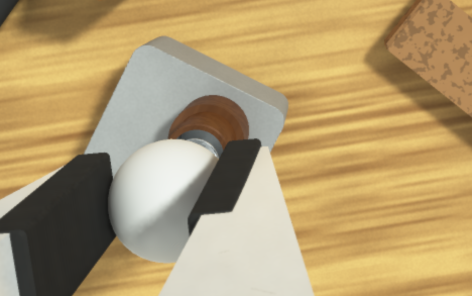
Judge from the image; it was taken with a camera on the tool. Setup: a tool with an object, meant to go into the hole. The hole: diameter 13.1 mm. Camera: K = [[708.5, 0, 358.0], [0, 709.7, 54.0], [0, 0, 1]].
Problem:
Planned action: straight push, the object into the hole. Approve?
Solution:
Yes. It's lined up and straight, so guide it straight in.

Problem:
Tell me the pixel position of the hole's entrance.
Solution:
x=197, y=155

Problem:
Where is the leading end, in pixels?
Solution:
x=195, y=161

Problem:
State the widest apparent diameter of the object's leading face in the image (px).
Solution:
48 px

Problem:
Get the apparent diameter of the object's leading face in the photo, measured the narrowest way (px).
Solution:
45 px

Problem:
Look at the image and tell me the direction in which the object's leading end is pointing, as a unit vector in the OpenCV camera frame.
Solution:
[-0.04, -0.15, 0.99]

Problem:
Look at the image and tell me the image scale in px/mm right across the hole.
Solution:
4.1

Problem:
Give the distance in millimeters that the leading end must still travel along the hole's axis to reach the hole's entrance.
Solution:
3.9 mm

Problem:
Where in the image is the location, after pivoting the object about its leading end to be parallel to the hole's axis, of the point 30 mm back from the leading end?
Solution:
x=167, y=205

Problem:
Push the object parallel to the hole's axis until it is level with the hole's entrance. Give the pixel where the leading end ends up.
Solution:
x=198, y=156
